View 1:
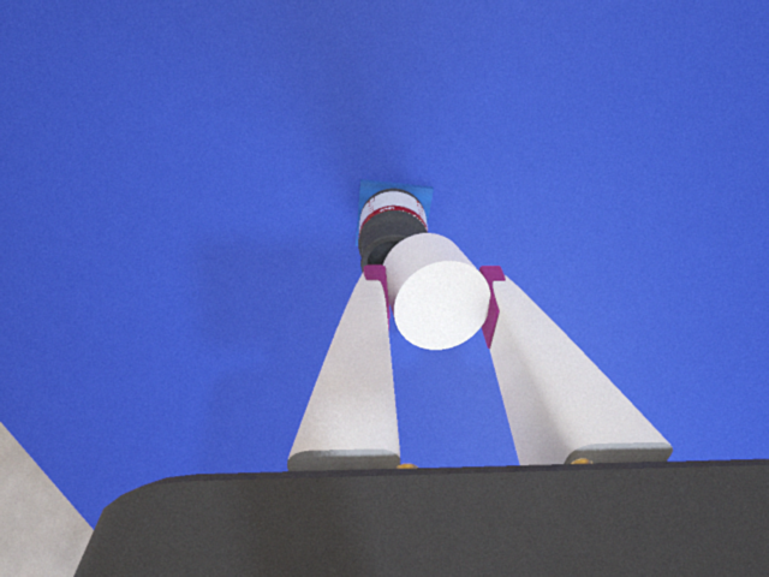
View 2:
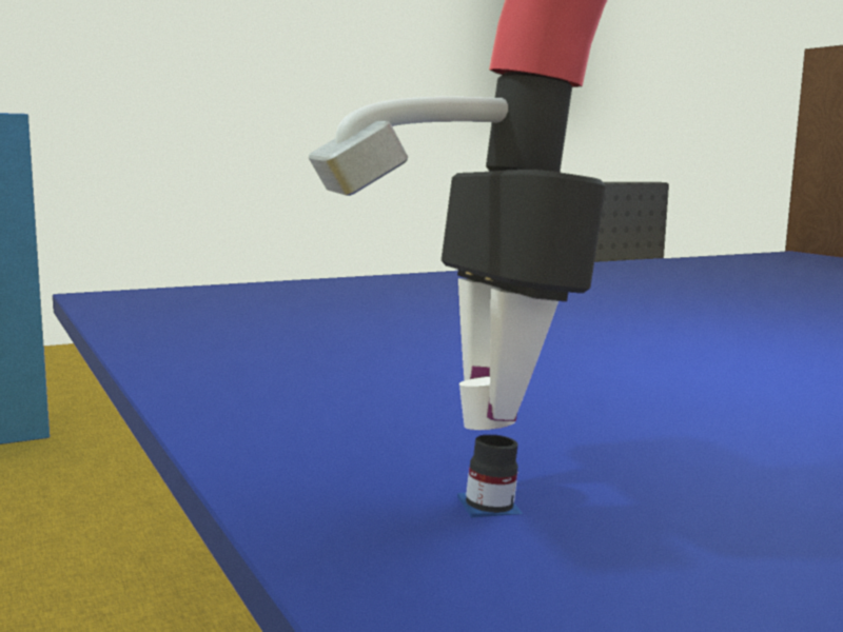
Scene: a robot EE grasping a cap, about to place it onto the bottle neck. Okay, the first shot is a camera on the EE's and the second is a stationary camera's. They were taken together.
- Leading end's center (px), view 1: (423, 273)
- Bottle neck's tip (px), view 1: (394, 265)
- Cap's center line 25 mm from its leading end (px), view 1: (441, 304)
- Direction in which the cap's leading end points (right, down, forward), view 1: [-0.17, -0.43, 0.89]
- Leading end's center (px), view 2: (489, 424)
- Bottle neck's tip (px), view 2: (496, 440)
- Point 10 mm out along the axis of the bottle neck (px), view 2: (498, 425)
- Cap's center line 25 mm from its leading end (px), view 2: (485, 384)
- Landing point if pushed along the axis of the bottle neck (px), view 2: (488, 435)
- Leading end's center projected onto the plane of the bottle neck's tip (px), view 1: (422, 263)
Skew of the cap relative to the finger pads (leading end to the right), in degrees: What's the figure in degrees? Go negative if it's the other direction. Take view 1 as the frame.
-6.1
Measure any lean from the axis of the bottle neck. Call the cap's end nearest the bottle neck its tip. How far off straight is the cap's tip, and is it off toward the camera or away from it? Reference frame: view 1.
8.6°, away from the camera
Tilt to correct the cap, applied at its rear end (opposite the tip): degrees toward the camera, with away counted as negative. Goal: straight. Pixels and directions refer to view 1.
-8.6°
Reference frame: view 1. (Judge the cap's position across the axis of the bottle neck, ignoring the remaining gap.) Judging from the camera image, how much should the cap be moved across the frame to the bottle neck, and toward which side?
10.7 mm toward the left
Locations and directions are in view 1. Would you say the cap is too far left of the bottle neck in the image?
No
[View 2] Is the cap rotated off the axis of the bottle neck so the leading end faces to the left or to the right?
Right
